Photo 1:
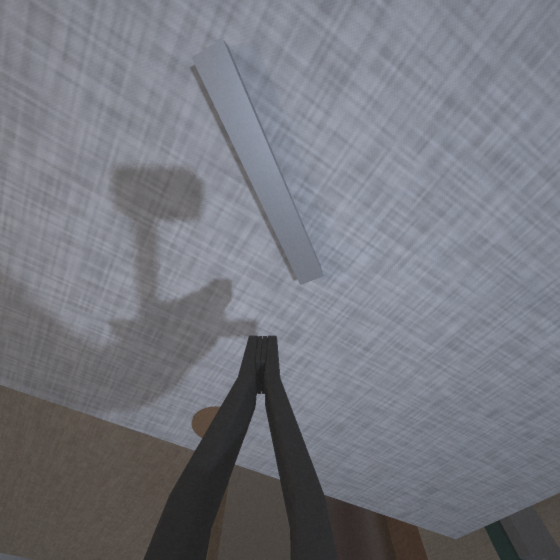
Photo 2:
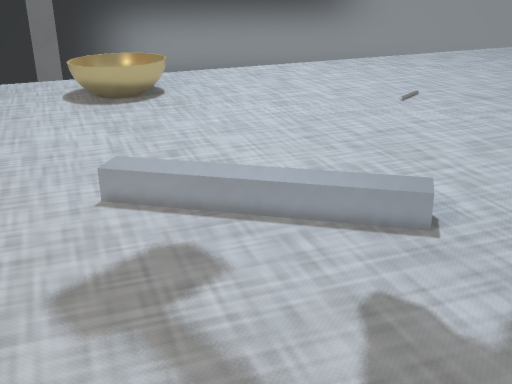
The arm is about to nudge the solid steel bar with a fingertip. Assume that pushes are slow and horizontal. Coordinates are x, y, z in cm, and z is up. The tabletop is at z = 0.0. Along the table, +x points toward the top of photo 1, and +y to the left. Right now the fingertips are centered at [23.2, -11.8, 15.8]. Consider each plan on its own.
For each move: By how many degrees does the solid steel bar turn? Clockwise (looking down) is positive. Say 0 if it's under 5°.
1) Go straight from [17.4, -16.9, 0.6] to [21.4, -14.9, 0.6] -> 0
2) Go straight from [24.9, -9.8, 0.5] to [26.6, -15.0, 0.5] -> -25
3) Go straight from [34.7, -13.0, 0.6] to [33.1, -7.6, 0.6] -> -23
